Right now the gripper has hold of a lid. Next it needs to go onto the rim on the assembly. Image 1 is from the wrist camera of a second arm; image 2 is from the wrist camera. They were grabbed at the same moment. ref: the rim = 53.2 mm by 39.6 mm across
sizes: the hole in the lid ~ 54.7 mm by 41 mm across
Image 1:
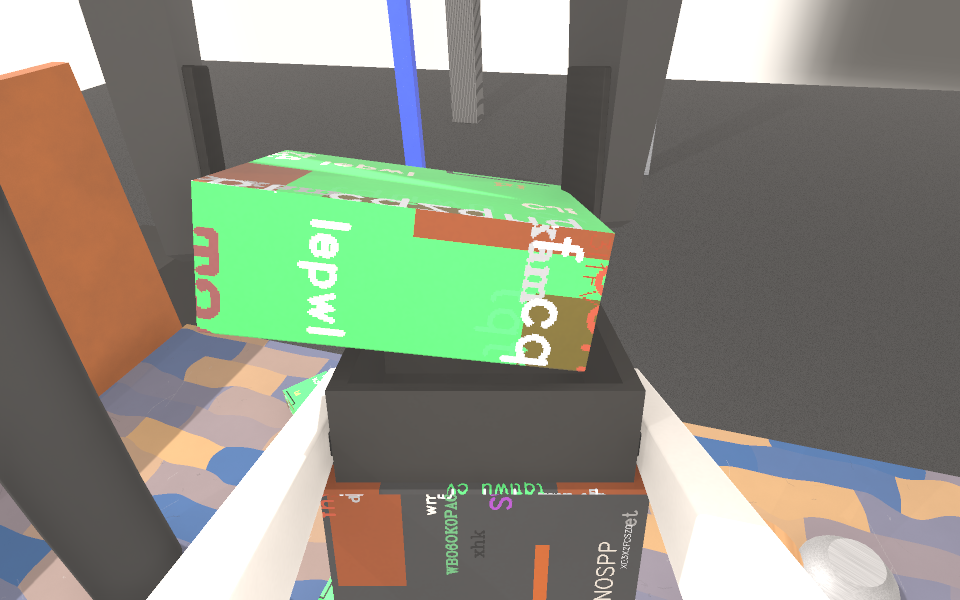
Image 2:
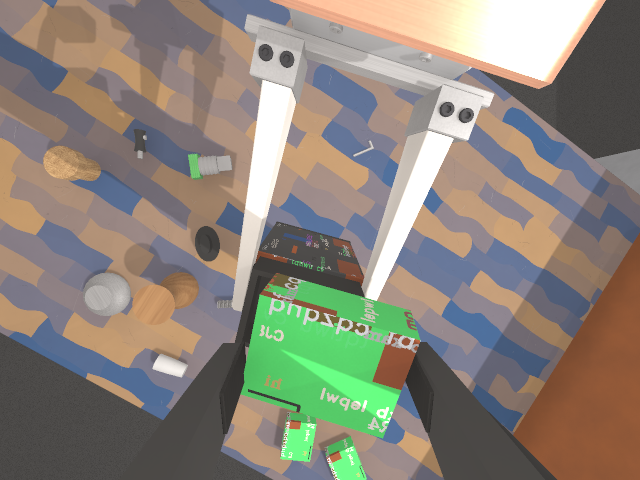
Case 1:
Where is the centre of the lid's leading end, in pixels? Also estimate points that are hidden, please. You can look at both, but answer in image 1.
(408, 301)
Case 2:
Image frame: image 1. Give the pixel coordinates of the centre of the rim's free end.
(484, 337)
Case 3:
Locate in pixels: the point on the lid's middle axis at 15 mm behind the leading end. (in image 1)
(415, 225)
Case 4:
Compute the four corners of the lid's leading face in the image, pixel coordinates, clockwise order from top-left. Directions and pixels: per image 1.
(197, 332), (285, 252), (543, 282), (584, 372)
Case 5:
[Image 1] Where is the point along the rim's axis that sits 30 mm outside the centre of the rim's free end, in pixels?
(484, 186)
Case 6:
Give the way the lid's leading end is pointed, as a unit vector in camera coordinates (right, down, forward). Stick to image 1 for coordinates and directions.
[-0.13, 0.93, 0.34]
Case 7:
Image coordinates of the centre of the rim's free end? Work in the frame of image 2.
(298, 321)
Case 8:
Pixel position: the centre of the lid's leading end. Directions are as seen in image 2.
(329, 336)
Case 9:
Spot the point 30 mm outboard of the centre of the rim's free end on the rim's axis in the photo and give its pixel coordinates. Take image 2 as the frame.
(293, 361)
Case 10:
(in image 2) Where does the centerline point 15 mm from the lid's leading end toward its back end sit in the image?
(325, 356)
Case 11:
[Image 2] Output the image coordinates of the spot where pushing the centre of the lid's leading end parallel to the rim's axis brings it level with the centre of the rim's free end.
(329, 326)
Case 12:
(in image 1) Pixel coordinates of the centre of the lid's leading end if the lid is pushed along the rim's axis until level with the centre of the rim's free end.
(410, 340)
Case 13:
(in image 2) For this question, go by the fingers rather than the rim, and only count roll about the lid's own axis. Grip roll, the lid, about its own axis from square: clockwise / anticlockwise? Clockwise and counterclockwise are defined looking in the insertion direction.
Clockwise
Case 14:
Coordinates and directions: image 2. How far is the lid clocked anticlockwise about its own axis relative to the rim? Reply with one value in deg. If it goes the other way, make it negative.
2
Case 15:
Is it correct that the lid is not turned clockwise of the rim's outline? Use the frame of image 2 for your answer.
Yes
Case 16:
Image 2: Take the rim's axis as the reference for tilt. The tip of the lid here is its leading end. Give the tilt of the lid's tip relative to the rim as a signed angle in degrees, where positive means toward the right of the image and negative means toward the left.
+8°
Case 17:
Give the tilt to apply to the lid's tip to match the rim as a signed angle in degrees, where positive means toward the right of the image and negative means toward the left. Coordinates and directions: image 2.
-8°
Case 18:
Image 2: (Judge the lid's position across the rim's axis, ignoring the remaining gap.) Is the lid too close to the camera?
No.
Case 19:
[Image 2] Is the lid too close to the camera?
No.
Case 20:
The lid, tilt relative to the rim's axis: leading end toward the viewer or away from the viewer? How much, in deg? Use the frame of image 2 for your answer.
1 degree toward
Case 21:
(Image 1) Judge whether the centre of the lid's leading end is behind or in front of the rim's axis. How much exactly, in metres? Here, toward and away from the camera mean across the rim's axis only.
0.0004 m in front
